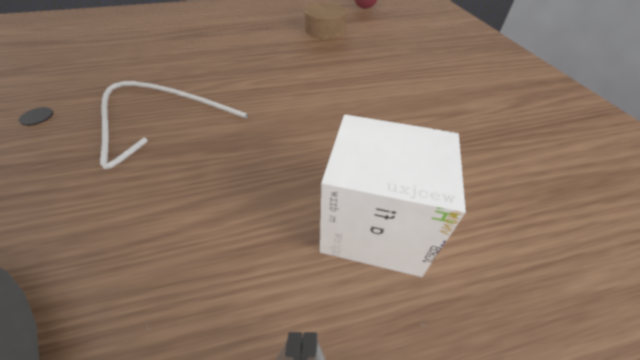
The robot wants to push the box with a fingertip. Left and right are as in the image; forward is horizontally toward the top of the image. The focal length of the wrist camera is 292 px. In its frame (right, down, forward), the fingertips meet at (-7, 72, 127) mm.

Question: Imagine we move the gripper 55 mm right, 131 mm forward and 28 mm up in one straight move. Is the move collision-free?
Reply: No.
